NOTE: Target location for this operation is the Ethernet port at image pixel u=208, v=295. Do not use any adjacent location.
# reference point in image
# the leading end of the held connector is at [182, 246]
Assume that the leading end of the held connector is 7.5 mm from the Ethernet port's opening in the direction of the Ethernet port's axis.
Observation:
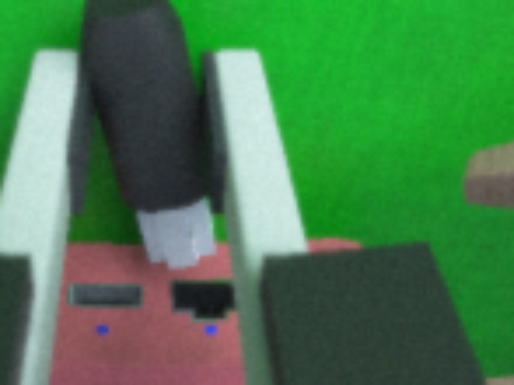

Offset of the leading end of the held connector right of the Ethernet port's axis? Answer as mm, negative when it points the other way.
-4.9
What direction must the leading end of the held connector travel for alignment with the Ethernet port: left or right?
right
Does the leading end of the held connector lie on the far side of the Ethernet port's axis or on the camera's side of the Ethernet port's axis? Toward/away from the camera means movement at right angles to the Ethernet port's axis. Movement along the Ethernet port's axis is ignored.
far side
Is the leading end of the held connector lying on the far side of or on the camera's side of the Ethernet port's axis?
far side
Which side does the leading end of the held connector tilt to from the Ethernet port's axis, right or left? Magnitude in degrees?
11.1 degrees right
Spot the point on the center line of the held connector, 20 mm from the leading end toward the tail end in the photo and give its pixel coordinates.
[162, 164]
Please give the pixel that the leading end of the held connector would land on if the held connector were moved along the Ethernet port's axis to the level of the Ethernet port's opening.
[181, 274]
